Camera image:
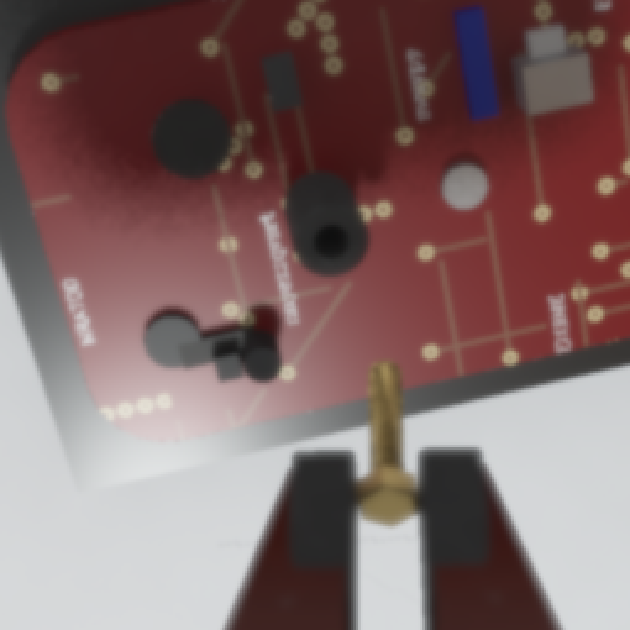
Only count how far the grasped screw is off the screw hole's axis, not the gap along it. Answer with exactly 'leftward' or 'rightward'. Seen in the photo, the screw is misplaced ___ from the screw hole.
rightward
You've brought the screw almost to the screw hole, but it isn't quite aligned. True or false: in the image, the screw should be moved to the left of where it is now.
True
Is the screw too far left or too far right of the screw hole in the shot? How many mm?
Right, 0.7 mm
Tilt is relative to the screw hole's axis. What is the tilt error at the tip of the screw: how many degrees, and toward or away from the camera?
15° toward the camera
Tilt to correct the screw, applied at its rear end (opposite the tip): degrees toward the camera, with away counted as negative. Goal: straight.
15°
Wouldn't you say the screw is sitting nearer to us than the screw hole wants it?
No
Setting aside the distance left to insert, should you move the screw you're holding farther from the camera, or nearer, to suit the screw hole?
Nearer
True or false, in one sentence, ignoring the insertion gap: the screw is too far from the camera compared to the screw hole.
True, it is too far from the camera.
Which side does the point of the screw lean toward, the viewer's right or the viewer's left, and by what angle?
The viewer's right, 12°
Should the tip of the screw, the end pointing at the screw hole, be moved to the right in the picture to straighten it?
No
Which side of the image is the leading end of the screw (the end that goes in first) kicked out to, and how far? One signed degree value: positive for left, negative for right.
-12°
